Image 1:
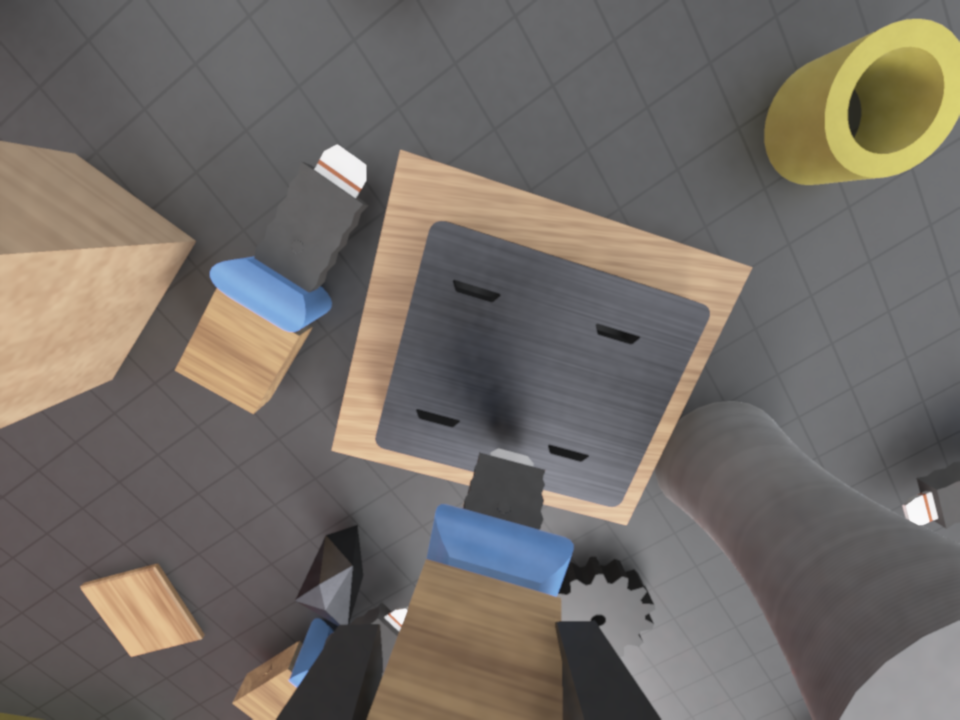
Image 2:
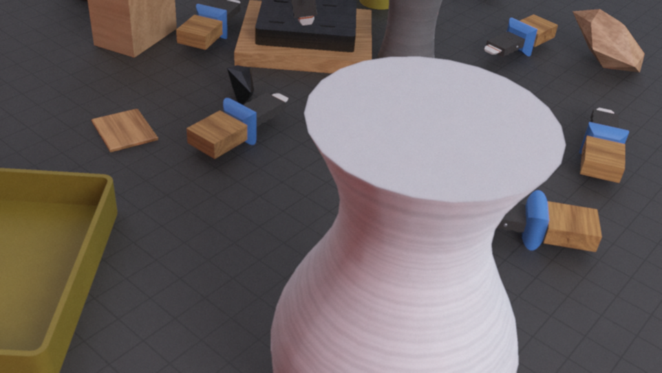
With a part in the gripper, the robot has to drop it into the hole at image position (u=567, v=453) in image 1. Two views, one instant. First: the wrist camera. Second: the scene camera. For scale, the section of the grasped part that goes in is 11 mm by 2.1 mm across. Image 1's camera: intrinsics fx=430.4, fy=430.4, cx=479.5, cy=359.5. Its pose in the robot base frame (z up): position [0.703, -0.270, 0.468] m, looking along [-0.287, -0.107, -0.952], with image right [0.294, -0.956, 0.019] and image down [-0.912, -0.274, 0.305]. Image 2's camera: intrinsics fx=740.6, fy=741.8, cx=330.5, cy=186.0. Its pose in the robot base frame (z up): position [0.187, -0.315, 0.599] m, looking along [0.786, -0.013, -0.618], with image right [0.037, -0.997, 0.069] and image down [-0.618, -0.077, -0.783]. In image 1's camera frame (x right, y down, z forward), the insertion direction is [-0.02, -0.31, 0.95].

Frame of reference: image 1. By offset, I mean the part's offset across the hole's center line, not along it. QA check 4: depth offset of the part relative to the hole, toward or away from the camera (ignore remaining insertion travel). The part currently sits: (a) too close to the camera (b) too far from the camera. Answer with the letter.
a
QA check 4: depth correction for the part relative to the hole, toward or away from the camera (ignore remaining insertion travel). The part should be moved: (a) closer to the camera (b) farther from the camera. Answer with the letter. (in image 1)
b
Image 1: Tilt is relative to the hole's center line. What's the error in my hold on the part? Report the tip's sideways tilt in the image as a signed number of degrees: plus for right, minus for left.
10.8°
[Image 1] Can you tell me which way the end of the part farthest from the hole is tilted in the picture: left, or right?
Left
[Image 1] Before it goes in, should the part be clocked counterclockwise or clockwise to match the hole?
clockwise
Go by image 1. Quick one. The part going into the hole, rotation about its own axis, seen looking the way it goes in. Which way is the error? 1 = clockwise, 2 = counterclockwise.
2
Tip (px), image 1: (512, 454)
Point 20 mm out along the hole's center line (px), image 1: (587, 501)
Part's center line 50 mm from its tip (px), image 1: (479, 637)
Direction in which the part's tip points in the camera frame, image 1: [0.17, -0.33, 0.93]
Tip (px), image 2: (306, 24)
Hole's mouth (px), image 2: (327, 26)
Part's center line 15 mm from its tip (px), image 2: (304, 4)
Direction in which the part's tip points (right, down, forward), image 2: [0.10, 0.73, 0.68]
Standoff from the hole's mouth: 1.9 mm
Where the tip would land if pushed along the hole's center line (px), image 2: (306, 26)
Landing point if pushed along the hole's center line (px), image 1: (511, 450)
